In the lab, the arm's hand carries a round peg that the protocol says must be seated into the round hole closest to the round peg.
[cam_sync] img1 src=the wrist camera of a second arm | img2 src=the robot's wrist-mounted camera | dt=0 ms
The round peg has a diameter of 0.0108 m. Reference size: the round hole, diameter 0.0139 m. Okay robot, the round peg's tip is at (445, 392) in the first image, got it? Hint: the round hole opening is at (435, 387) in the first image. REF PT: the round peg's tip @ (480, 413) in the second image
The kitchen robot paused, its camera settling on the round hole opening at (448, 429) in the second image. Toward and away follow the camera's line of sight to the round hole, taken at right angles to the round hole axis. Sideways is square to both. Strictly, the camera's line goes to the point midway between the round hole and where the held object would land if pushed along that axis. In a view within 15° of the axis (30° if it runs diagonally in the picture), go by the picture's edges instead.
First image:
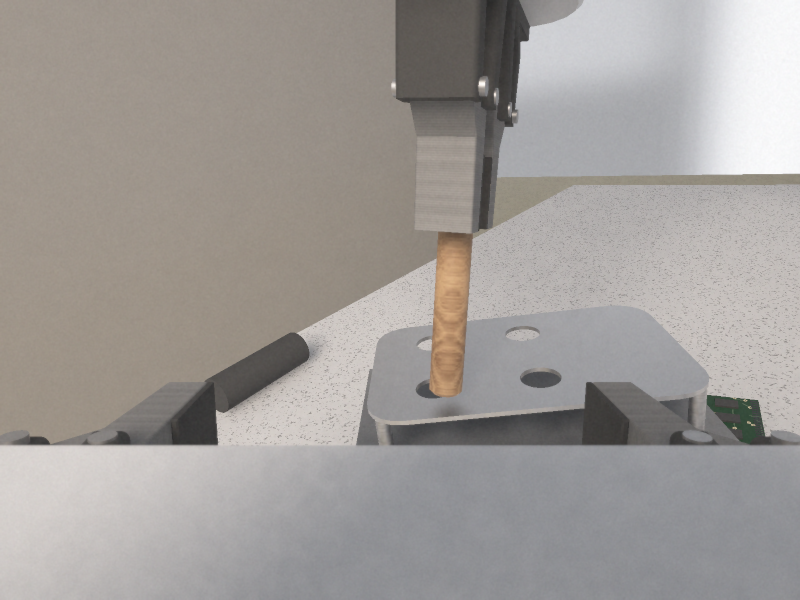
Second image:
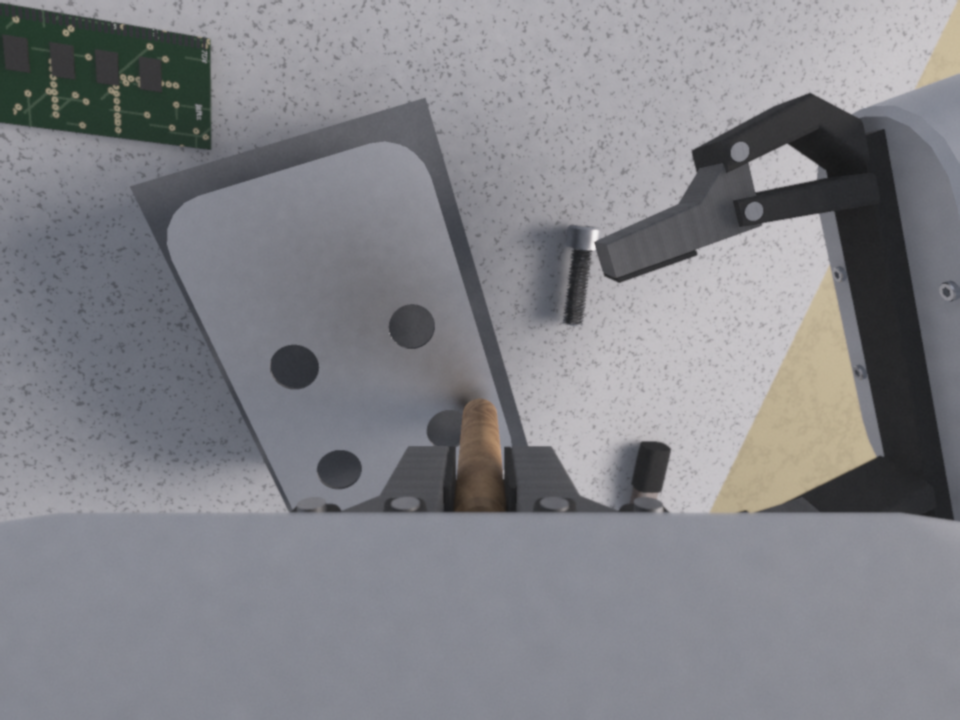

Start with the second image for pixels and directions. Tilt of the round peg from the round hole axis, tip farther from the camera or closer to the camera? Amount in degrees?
11° farther
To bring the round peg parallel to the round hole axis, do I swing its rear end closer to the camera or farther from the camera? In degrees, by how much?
11° farther
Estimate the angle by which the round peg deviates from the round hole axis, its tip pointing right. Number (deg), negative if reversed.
9
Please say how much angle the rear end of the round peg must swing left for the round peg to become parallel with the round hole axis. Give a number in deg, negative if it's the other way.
-9
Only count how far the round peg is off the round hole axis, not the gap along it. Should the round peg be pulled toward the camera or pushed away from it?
pushed
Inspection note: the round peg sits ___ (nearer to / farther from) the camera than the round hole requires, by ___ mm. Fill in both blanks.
Nearer to, 2.3 mm
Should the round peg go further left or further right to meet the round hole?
left
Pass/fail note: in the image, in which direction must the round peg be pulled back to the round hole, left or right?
Left
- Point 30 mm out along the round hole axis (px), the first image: (425, 308)
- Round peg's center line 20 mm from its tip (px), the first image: (449, 333)
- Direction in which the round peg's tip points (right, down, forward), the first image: [-0.04, 0.98, 0.20]
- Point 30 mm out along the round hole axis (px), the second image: (465, 474)
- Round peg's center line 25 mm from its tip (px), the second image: (480, 440)
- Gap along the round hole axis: 4.3 mm
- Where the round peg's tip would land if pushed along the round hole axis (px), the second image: (477, 408)
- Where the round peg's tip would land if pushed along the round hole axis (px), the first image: (446, 403)
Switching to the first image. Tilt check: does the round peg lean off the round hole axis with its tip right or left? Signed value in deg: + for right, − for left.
-10
